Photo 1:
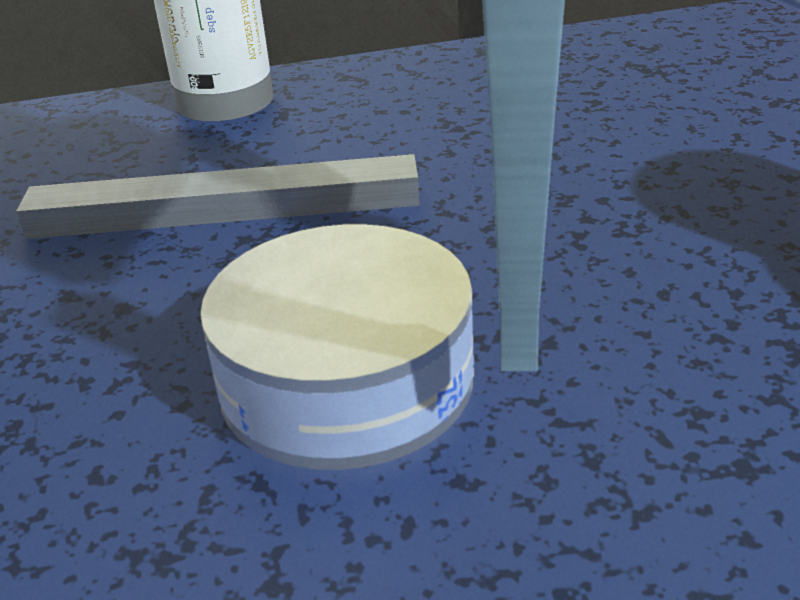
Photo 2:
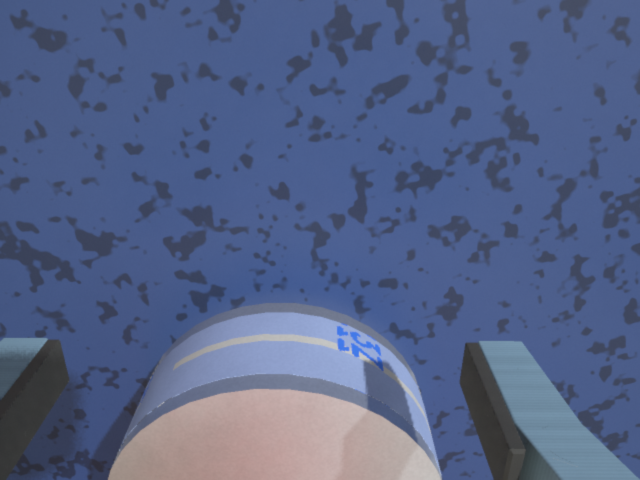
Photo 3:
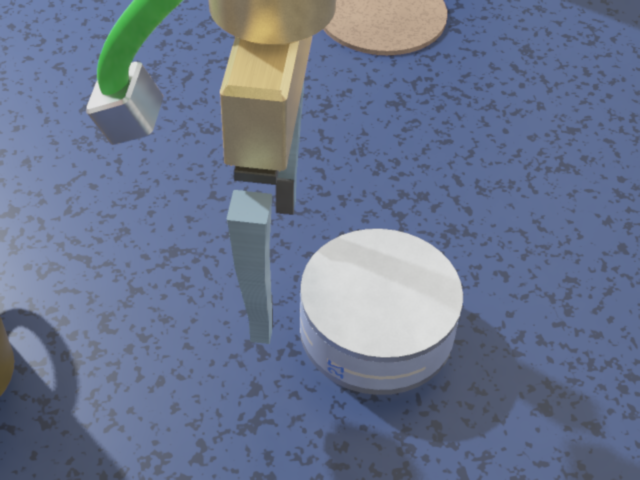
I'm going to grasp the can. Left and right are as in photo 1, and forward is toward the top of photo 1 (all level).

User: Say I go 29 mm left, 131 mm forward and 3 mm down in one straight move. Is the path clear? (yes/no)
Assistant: yes
